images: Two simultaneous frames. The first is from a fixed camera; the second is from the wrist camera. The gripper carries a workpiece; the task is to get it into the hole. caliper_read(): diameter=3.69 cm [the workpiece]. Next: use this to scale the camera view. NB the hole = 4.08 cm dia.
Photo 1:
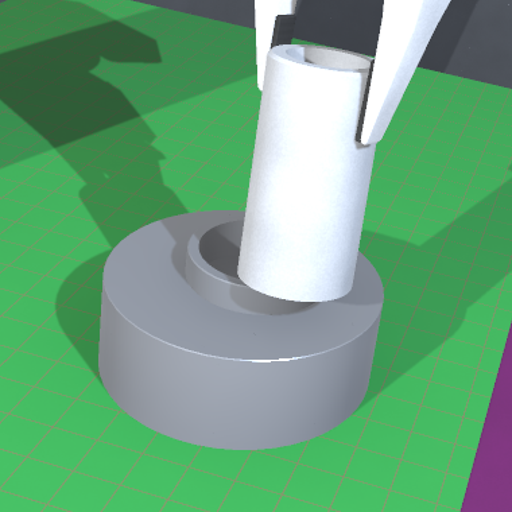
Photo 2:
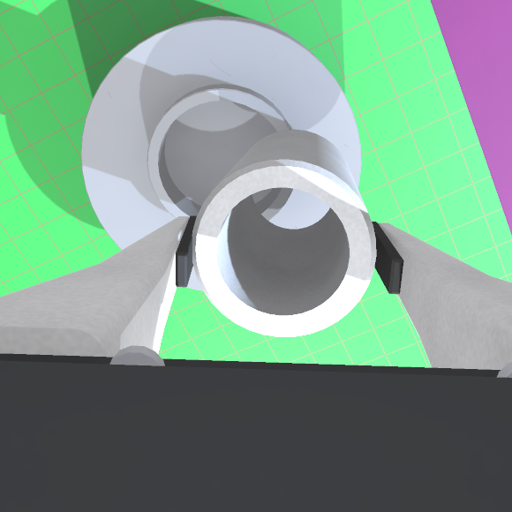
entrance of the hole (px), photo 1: [260, 249]
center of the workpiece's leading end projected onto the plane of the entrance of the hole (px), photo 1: [294, 285]
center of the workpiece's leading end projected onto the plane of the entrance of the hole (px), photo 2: [292, 185]
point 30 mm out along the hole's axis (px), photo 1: [269, 170]
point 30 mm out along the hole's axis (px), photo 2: [216, 195]
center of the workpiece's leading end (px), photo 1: [295, 277]
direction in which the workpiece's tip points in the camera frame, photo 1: [-0.17, 0.95, 0.26]
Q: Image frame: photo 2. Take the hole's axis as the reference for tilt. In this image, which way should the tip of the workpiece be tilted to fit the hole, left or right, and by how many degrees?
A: Left, 5 degrees
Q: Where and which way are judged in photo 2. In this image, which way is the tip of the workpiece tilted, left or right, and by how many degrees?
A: Right, 5 degrees
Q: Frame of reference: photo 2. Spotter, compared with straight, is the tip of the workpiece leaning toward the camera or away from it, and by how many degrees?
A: Away from the camera, 7°
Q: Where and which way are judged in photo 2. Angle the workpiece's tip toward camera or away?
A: toward
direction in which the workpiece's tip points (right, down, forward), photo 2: [0.10, -0.26, 0.96]
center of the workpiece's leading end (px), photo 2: [293, 188]
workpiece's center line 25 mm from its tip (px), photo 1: [306, 203]
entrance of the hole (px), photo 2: [222, 165]
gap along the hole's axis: 3 mm
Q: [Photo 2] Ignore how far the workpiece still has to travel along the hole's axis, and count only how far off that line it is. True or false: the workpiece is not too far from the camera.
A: False
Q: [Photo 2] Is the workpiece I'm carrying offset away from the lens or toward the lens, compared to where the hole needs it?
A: It's offset away from the lens.
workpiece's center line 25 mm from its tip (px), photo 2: [290, 204]
